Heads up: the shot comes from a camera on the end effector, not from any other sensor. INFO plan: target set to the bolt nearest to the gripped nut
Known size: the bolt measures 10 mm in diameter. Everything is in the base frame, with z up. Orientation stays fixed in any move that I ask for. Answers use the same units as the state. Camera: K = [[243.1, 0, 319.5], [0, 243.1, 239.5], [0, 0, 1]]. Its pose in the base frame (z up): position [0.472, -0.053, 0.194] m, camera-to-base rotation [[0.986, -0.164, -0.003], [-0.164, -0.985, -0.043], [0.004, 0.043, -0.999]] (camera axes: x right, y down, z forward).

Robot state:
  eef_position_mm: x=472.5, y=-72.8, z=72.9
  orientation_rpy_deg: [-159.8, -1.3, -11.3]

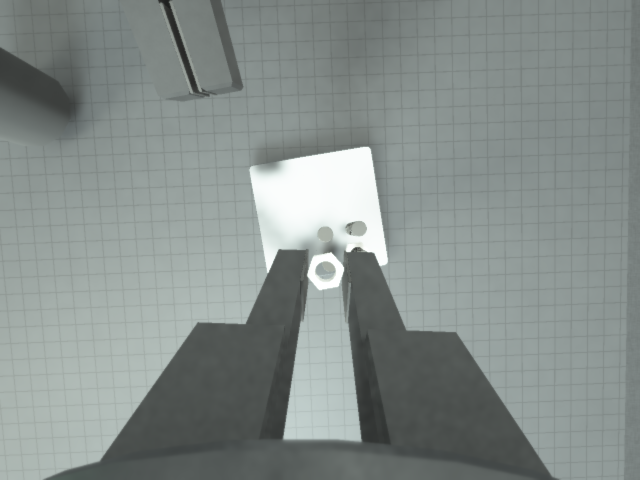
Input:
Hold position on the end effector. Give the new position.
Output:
x=472.5, y=-72.8, z=72.9

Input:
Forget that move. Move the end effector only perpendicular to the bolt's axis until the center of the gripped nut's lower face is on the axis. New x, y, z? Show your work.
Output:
Now at x=472.5, y=-72.8, z=72.9
Move by x=3.4, y=-1.2, z=0.0
x: 472.5 + 3.4 = 475.9
y: -72.8 - 1.2 = -74.0
z: 72.9 + 0.0 = 72.9
Answer: x=475.9, y=-74.0, z=72.9
